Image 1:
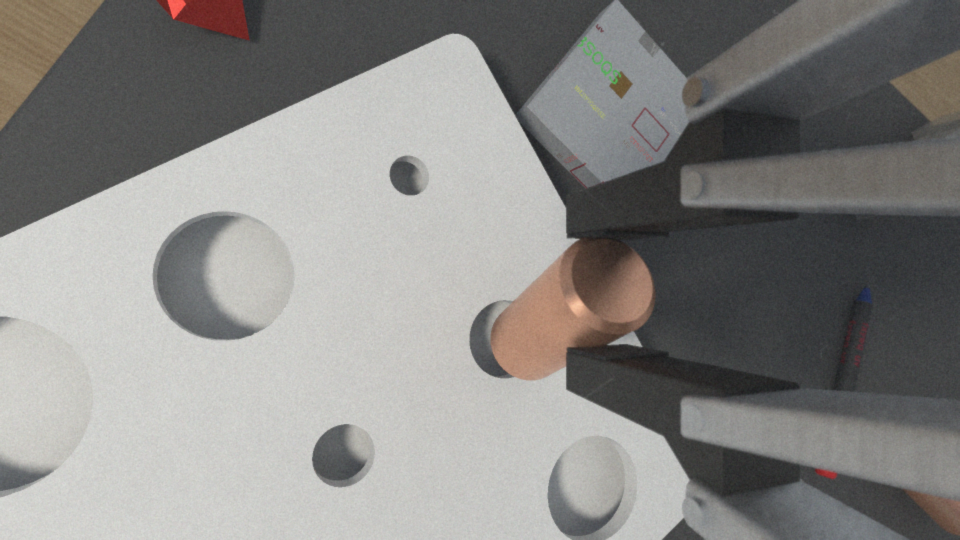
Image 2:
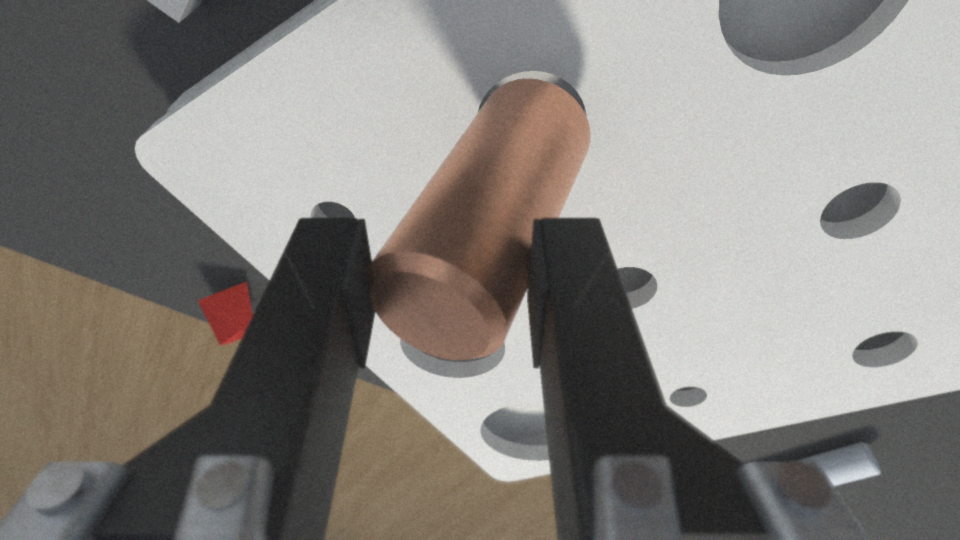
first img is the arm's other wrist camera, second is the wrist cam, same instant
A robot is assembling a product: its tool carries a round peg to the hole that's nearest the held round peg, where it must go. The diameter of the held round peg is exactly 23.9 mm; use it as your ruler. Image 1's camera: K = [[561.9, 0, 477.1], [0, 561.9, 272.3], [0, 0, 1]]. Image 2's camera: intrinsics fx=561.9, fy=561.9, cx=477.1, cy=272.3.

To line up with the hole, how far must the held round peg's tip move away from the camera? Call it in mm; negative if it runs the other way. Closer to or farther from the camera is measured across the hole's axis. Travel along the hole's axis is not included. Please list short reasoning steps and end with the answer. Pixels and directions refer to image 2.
Image 2: tip at (537, 126), hole at (531, 124)
Image 1: tip at (525, 343), hole at (505, 339)
Let g be the gap along the axis, d the offset away from image 2's camera, and s the offset to the right in image 2
s ≈ 1.4 mm
In image 2 it looks 0.5 mm out along the axis: 0.48 g + 0.88 d - 0.01 s = 0.5
In image 1 it looks 6.1 mm out along the axis: 0.41 g - 0.89 d + 0.18 s = 6.1
Solving: g = 7.1 mm, d = -3.3 mm
So: 3.3
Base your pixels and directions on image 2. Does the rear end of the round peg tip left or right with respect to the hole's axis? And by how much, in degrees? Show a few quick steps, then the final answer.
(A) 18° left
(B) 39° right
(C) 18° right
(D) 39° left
Tip at (537, 126)
50 mm back along its center line: (442, 293)
If it were straight, that would be at (539, 294)
The difference has a component of 98.5 px left
At about 6.49 px/mm, that's 98.5 / 6.49 = 15.2 mm
Its rear end leans asin(15.2 / 50) = 18° that way, so its tip points right
So: A
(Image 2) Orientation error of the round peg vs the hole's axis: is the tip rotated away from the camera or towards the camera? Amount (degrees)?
towards, 3°
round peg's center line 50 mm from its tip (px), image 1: (601, 288)
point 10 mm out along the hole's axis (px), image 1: (519, 340)
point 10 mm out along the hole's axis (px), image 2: (530, 147)
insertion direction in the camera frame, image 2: [0.07, -0.69, 0.72]
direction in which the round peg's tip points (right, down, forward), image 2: [0.37, -0.69, 0.62]
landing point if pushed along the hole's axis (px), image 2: (537, 110)
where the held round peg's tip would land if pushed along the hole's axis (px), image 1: (515, 342)
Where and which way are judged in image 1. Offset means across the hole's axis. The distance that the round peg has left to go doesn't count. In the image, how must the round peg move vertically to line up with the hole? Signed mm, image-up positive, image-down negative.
+0.8 mm
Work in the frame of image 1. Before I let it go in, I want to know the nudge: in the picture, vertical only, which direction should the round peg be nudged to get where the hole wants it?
Up
